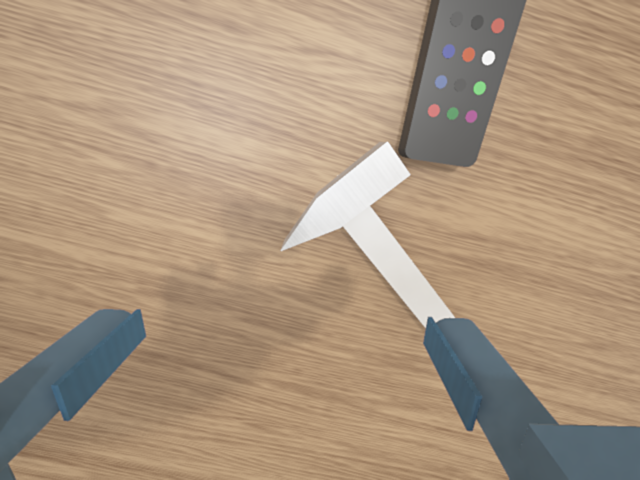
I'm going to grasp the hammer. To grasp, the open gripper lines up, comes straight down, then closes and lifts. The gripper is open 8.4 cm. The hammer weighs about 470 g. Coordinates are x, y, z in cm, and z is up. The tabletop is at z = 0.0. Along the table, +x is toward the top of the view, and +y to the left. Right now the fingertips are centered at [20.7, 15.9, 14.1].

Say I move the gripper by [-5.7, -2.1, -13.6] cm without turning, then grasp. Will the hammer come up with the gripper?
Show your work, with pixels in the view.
Open fingertips: [282, 281] and [385, 284]
Their height above the table: 0.5 cm
Way in: a finger hits the hammer at [393, 288].
Answer: No

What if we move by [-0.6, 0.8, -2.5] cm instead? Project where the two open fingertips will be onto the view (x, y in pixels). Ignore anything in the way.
[165, 297] and [380, 302]
